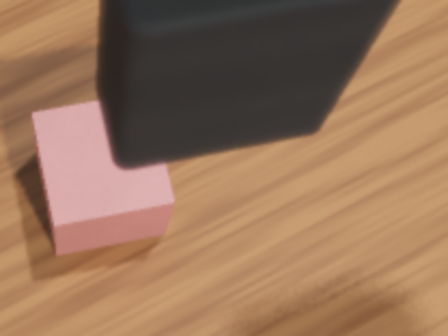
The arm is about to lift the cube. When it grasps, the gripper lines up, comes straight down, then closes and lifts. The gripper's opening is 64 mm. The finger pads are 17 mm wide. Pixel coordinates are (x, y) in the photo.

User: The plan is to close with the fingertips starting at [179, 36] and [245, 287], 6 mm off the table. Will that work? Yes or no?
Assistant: No
